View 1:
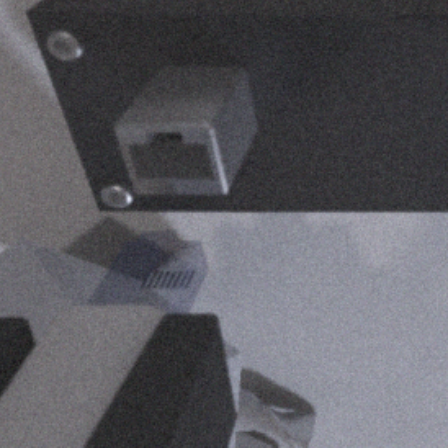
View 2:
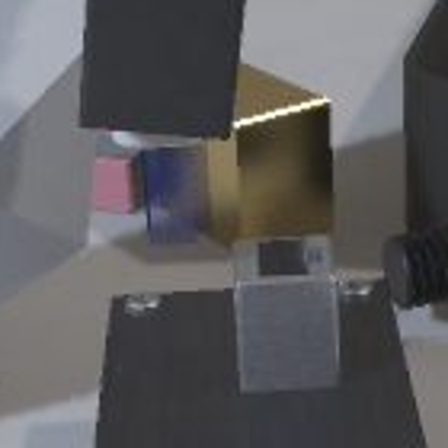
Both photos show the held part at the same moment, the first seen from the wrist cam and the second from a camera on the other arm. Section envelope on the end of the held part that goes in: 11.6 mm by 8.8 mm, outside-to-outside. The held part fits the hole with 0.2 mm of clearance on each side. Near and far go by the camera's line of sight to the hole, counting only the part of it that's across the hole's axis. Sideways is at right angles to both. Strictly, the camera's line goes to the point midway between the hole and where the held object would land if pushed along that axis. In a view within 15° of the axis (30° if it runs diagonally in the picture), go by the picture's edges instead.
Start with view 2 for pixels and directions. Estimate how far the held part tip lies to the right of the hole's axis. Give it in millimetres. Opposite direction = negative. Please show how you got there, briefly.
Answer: Leading end at [173, 228], hole at [282, 257]
Gap along the axis ≈ 4.7 mm
Pushed straight in, it lands at [175, 258]
Its miss has a component of 106.9 px left
Scale that way ≈ 7.13 px/mm
Offset = 106.9 / 7.13 = 15.0 mm
Answer: -15.0

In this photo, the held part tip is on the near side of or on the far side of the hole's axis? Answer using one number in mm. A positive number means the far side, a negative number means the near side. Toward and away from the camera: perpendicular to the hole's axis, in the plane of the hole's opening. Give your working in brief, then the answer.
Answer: View 2: leading end at [173, 228], hole at [282, 257]
View 1: leading end at [168, 254], hole at [171, 161]
Let g be the gap along the axis, d the offset away from view 2's camera, and s the offset to the right in view 2
s ≈ -15.0 mm
In view 2 it looks 4.9 mm out along the axis: 0.91 g + 0.42 d + 0.02 s = 4.9
In view 1 it looks 7.1 mm across the axis (right is positive): -0.81 d - 0.59 s = 7.1
Solving: g = 4.7 mm, d = 2.2 mm
Answer: 2.2
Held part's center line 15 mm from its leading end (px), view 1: [124, 335]
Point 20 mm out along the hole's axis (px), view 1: [109, 261]
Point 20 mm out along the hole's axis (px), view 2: [275, 123]
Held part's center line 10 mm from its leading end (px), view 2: [167, 161]
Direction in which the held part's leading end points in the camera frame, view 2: [0.04, 0.90, 0.42]
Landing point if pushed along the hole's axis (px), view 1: [180, 232]
